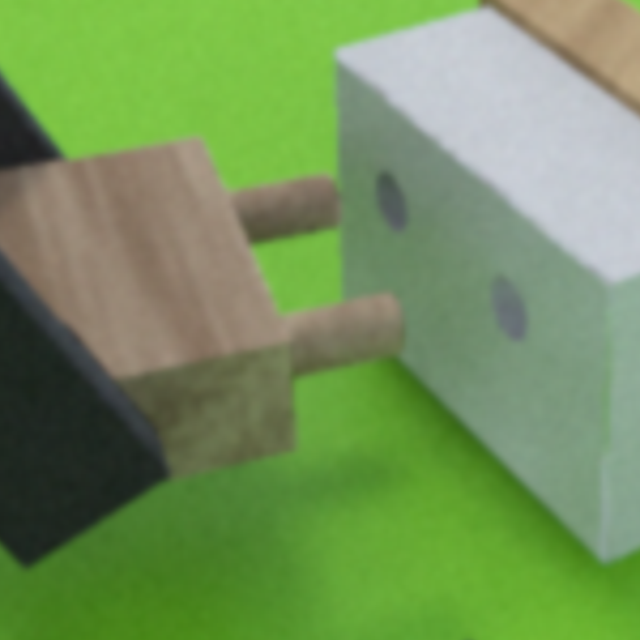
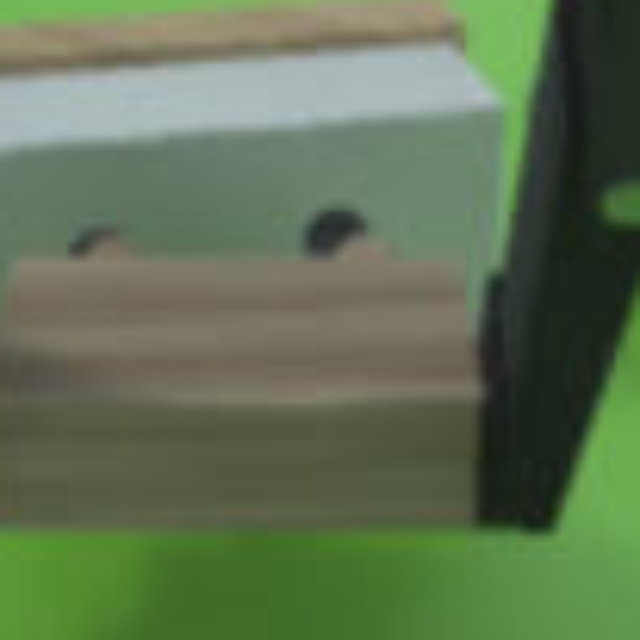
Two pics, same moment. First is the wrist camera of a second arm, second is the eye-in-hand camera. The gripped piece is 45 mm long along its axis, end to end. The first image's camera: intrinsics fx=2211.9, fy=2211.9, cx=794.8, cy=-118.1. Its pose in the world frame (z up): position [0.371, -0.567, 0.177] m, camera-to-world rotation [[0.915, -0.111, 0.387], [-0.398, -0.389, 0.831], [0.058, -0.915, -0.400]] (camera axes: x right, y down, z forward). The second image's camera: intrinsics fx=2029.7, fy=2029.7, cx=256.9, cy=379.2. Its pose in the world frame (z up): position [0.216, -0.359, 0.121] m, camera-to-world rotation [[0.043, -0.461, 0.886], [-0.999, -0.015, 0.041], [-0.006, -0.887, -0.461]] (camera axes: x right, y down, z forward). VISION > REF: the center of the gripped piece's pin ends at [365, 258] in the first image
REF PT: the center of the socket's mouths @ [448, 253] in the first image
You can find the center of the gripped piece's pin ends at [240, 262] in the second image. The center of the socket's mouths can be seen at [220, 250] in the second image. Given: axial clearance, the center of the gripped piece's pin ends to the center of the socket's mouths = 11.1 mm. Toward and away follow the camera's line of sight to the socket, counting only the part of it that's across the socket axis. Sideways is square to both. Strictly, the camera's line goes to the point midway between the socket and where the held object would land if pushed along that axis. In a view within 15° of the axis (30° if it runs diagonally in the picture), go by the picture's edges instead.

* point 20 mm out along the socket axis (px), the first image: [297, 306]
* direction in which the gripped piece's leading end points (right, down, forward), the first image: [0.90, -0.13, 0.41]
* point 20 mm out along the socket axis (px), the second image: [258, 323]
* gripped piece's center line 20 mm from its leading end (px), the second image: [236, 344]
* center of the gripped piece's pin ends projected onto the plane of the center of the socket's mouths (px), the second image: [219, 224]
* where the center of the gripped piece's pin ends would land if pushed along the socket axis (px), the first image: [447, 230]

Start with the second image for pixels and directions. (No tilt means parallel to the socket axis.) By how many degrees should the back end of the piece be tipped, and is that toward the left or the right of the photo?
12°, toward the right.

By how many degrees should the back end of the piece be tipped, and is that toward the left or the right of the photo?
12°, toward the right.

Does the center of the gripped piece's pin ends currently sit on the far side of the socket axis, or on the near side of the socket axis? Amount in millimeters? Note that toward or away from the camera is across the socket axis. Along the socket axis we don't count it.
3 mm to the near side

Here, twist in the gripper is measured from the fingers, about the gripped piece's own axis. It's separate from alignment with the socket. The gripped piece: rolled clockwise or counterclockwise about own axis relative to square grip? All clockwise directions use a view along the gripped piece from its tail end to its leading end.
counterclockwise

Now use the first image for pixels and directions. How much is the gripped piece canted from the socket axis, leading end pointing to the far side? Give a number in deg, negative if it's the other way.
-11

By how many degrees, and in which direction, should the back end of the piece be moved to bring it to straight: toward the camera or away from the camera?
11°, toward the camera

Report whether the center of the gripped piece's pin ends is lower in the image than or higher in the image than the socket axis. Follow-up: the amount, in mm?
3 mm higher

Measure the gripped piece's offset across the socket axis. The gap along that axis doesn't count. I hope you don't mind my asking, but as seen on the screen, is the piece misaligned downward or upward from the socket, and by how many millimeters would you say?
Upward, 3 mm
